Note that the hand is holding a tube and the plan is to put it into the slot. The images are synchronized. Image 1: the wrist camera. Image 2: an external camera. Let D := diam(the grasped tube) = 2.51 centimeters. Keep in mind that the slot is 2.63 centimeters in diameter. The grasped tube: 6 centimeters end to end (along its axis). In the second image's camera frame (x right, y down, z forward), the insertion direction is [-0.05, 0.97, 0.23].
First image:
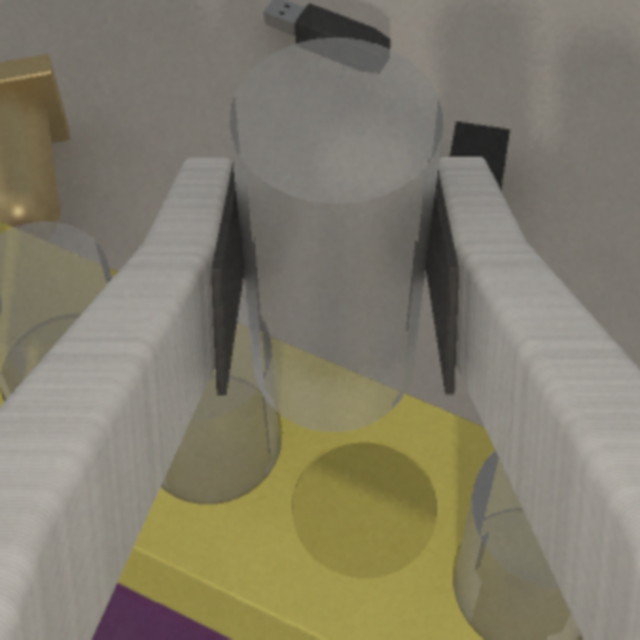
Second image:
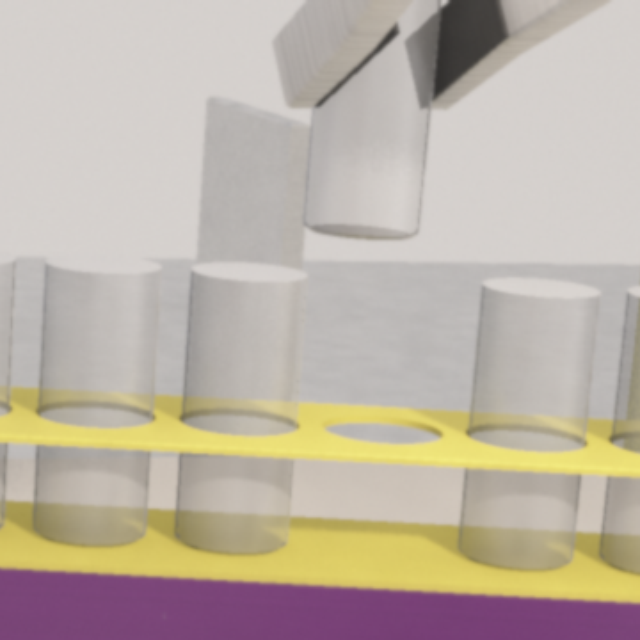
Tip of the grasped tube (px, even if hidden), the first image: [333, 360]
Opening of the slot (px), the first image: [364, 506]
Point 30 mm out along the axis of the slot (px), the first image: [367, 434]
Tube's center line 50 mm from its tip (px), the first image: [335, 167]
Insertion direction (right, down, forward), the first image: [-0.01, 0.59, 0.81]
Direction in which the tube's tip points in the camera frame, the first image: [-0.02, 0.59, 0.81]
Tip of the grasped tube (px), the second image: [360, 232]
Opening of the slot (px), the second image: [382, 429]
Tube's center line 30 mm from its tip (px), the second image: [372, 91]
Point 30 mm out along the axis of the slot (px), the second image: [394, 293]
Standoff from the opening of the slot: 42 mm
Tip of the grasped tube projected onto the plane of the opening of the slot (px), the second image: [345, 424]
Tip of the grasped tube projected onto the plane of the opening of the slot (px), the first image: [334, 471]
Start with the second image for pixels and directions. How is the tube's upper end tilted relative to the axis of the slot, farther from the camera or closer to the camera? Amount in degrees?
0°
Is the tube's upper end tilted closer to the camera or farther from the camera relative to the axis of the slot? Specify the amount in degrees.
0°
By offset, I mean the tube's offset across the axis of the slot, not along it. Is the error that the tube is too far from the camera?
Yes
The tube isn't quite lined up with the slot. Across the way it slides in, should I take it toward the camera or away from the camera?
toward
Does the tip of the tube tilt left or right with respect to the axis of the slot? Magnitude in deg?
0°
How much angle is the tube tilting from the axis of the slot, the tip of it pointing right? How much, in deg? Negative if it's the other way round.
0
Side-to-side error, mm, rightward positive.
-8 mm
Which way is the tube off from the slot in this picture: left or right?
left
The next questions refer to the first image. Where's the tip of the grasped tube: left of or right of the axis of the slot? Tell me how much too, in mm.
Left, 6 mm
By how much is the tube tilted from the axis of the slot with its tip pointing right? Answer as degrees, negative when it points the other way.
-1
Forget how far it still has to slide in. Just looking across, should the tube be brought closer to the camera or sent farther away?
closer
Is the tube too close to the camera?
No.
